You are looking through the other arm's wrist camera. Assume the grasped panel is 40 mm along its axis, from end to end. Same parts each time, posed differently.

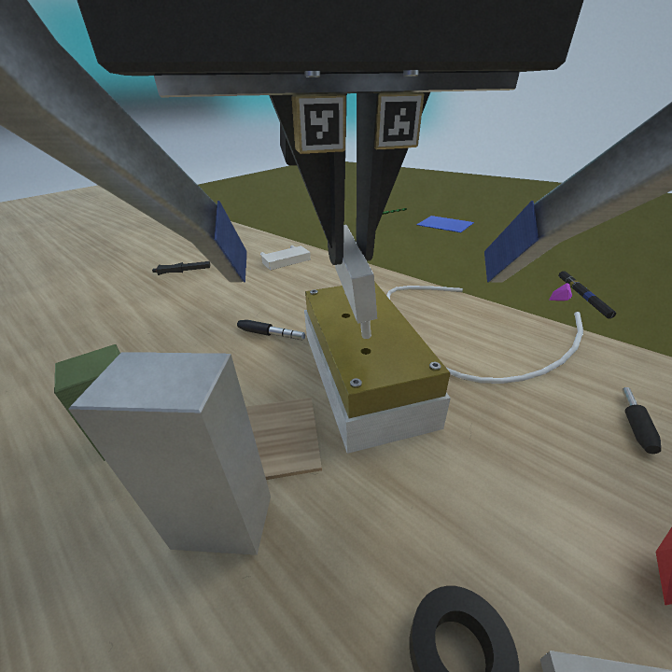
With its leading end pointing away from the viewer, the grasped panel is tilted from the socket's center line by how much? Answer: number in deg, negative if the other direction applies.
8.2

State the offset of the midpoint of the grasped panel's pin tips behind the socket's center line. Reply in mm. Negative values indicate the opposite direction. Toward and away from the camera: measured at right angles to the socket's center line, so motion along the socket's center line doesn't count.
-3.4

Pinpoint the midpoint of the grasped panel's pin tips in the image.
(357, 314)

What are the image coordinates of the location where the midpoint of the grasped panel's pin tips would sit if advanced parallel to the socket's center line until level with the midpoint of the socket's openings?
(357, 335)

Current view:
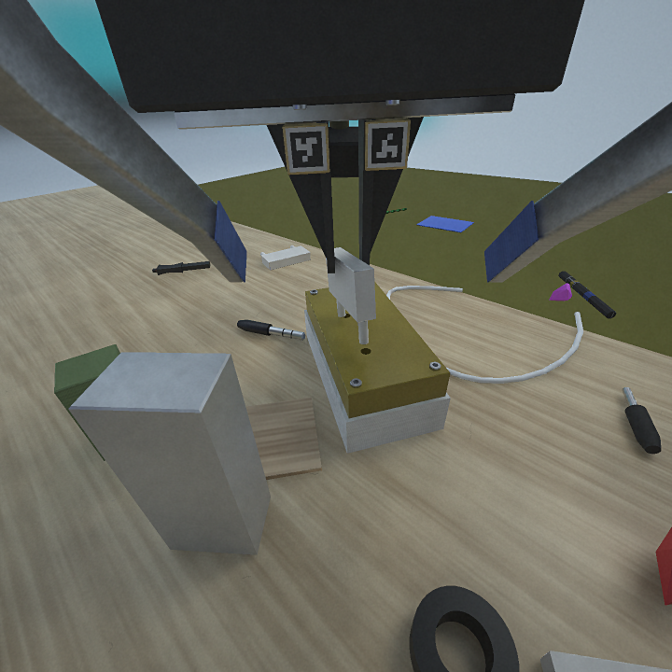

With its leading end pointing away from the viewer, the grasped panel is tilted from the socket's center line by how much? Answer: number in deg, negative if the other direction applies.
-8.1

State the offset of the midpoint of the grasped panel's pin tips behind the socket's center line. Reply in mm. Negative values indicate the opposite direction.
-4.7

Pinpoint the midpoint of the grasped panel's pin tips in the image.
(351, 328)

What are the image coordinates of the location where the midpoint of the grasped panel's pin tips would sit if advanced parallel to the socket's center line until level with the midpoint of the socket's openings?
(352, 336)

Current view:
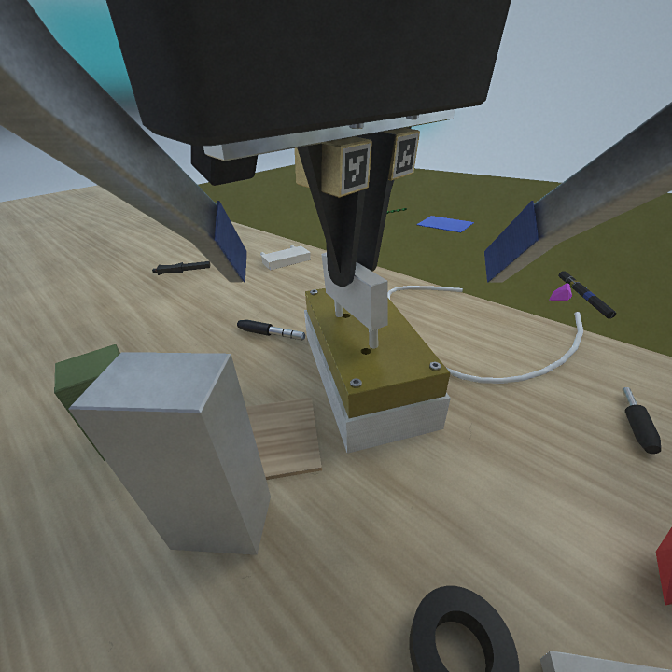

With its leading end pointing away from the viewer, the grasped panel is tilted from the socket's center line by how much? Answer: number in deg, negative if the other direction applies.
0.1

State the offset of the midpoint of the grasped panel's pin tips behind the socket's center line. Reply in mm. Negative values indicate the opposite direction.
-0.2

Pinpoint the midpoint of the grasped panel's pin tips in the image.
(355, 330)

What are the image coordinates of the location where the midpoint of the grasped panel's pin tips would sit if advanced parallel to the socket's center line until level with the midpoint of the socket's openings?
(355, 332)

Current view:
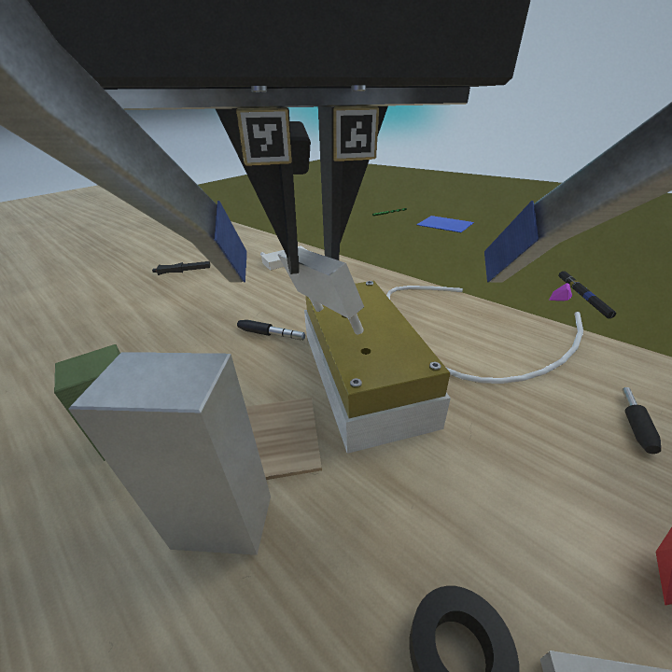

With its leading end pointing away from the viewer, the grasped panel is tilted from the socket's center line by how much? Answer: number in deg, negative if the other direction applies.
5.5

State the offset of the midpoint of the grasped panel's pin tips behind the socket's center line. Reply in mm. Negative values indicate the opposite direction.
-6.1

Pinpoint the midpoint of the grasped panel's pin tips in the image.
(338, 320)

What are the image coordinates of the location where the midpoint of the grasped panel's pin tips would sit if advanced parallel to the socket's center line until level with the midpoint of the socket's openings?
(339, 338)
